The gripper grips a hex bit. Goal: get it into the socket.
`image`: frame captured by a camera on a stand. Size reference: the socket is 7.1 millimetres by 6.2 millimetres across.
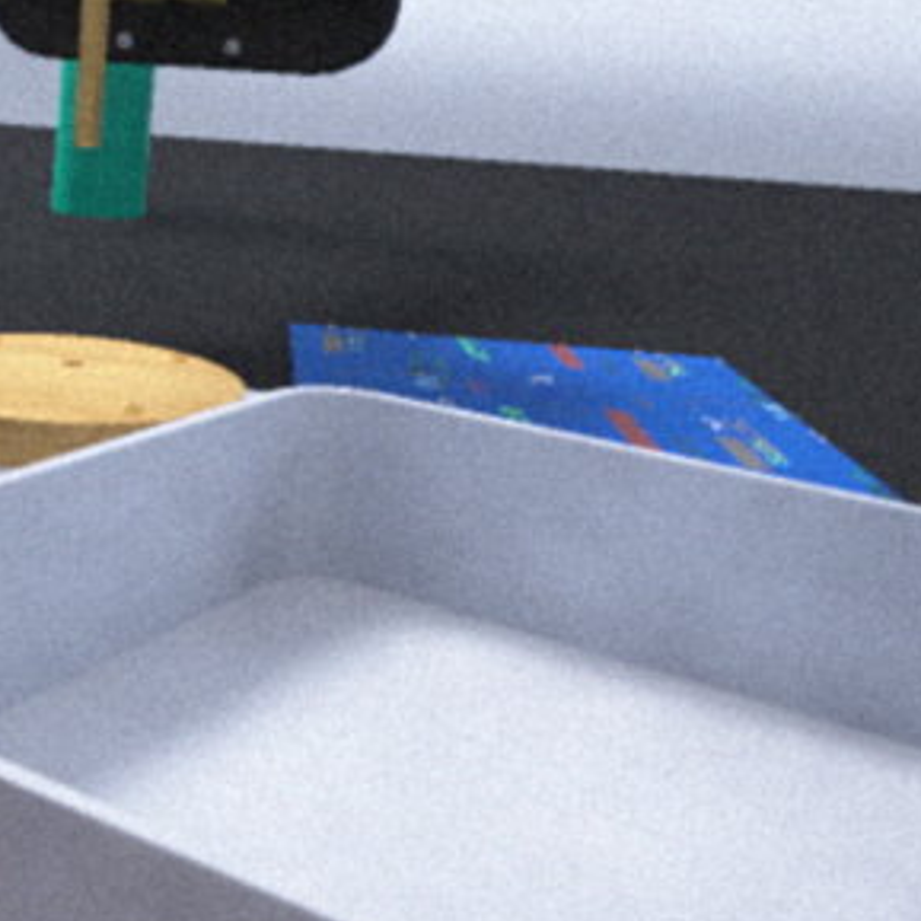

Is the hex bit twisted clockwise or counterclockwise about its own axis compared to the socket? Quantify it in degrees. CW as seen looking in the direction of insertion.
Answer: Can't tell exactly from this view: somewhere between 18° clockwise and 38° counterclockwise. A closer look or another angle would help.
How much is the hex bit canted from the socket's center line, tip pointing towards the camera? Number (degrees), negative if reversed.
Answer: 0
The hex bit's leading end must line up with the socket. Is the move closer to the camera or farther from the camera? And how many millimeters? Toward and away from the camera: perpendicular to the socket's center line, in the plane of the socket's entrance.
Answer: Can't tell exactly from this view: probably between 7.0 mm closer and 8.0 mm farther. I'd look again from closer, or from another side.
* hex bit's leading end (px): (86, 145)
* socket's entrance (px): (73, 363)
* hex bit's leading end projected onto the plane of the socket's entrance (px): (72, 363)
